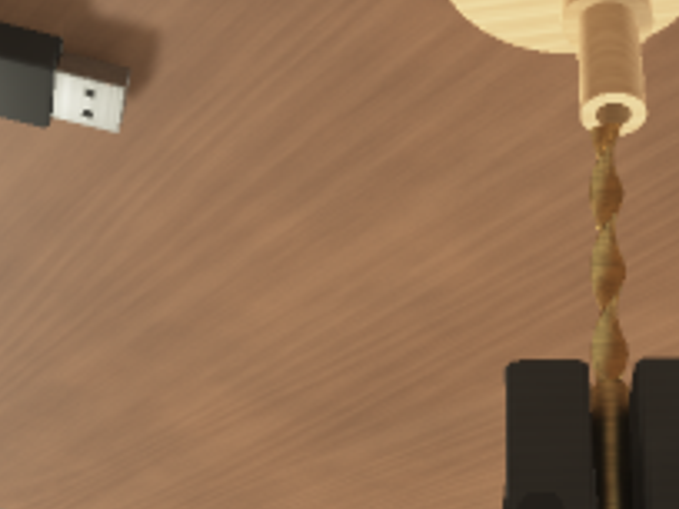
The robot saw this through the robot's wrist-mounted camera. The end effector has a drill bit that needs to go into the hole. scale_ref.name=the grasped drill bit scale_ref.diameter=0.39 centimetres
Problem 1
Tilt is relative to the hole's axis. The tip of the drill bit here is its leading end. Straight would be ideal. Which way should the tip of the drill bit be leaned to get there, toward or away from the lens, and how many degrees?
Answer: Away from the lens, 5°
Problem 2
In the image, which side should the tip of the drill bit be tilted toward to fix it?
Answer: Left
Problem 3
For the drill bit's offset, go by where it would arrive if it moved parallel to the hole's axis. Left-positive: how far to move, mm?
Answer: -1 mm
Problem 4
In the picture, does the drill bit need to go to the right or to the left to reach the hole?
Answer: It needs to go to the right.
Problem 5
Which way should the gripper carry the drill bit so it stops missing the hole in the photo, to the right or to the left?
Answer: It should carry it to the right.
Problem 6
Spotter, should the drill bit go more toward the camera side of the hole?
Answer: No
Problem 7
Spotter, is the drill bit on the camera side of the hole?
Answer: Yes
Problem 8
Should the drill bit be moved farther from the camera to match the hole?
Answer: Yes
